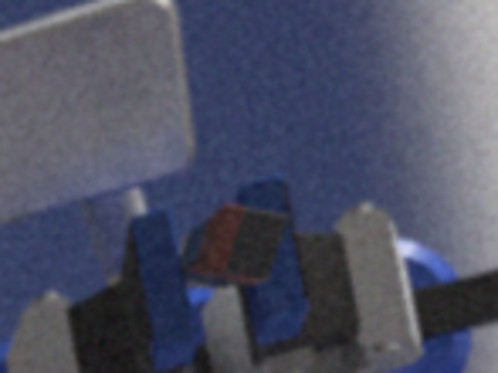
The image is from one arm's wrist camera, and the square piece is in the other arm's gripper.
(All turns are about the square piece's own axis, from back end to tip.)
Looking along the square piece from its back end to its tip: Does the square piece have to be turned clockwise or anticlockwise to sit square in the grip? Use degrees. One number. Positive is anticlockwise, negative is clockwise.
-27
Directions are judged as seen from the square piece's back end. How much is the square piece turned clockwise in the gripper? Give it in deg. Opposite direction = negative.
-27
